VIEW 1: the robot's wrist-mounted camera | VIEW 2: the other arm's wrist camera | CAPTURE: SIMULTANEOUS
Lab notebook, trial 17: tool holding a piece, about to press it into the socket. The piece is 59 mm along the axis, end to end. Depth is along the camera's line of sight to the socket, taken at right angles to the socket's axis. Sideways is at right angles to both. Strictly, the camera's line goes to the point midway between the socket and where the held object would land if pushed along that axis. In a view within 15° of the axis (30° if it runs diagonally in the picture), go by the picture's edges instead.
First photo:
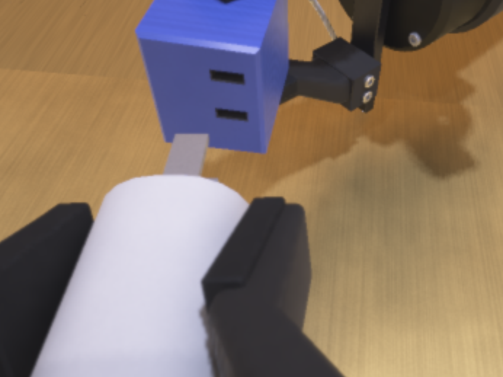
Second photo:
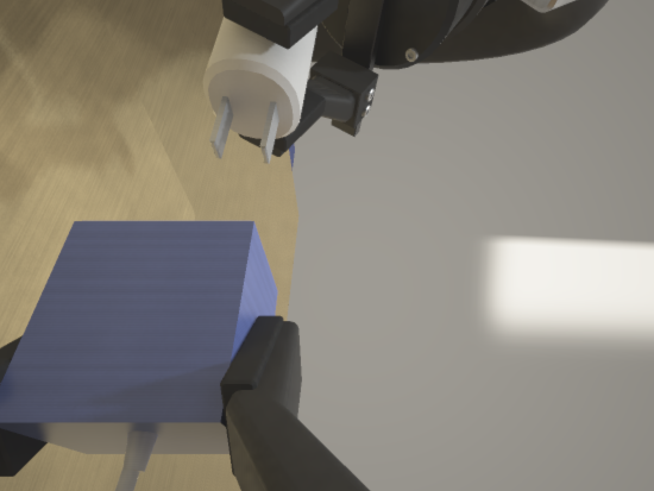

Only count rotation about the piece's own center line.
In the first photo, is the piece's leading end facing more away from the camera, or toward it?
away

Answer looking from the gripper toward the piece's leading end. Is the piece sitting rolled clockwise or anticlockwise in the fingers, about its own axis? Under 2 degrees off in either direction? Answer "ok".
clockwise

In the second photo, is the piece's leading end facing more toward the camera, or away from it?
toward
